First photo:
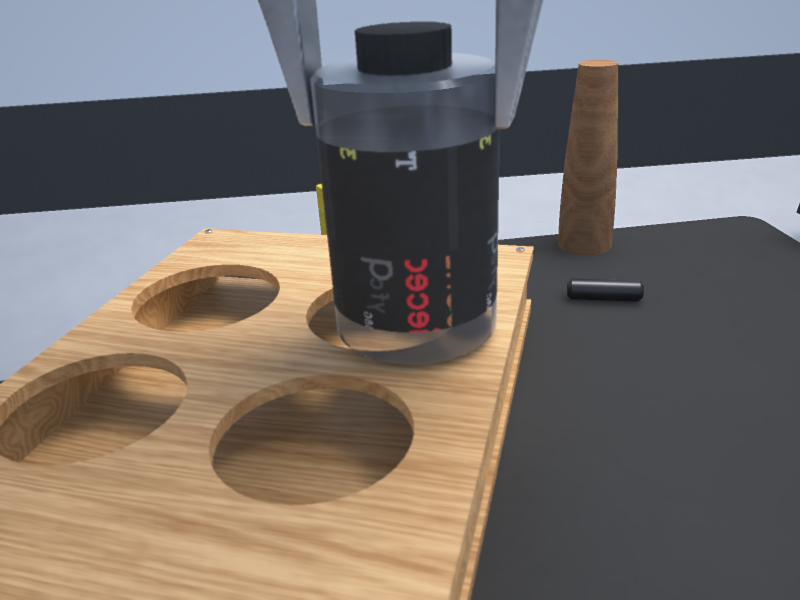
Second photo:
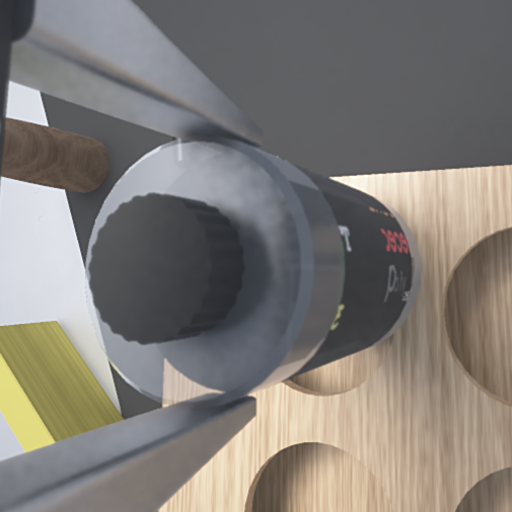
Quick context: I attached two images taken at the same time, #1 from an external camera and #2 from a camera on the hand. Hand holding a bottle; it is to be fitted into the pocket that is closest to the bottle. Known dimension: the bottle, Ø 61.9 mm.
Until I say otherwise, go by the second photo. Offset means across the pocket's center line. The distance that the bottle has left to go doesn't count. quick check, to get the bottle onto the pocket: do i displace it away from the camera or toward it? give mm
away from the camera, 12.8 mm
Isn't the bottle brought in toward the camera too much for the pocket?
Yes
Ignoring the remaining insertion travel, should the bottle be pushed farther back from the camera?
Yes.
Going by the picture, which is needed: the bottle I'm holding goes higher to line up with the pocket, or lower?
lower
